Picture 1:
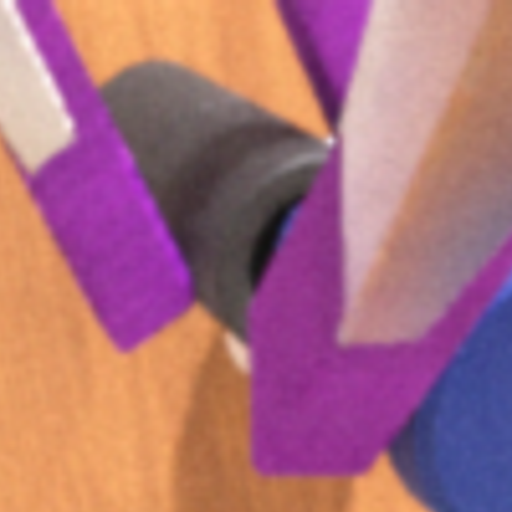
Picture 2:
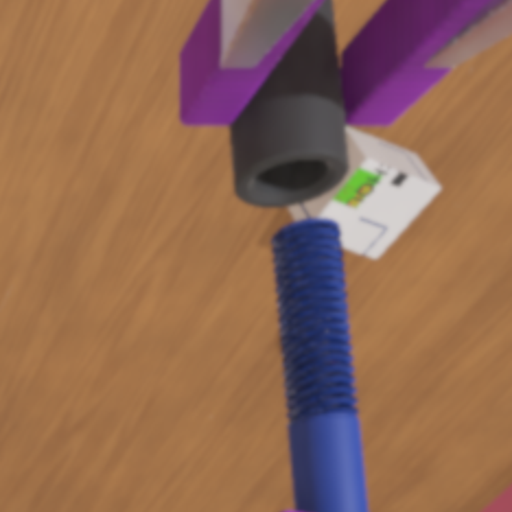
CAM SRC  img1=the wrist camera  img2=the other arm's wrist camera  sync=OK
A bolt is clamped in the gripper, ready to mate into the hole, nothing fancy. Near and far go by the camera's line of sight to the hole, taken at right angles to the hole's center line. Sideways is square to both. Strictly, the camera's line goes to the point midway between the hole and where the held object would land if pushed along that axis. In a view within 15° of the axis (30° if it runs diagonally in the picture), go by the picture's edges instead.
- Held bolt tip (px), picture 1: (333, 252)
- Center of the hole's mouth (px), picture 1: (313, 262)
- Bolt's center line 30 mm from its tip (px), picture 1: (466, 341)
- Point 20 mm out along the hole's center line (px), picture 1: (391, 317)
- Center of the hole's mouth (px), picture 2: (291, 182)
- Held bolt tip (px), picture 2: (305, 232)
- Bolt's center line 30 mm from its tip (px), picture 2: (327, 475)
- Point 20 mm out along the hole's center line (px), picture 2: (304, 337)
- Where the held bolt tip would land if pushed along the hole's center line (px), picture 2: (300, 173)
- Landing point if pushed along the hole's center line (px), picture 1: (306, 233)

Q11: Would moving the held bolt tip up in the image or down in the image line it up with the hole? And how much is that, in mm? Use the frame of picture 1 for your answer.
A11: Down, 2 mm

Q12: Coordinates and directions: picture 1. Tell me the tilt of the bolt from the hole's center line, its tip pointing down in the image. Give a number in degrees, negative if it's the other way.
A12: 0
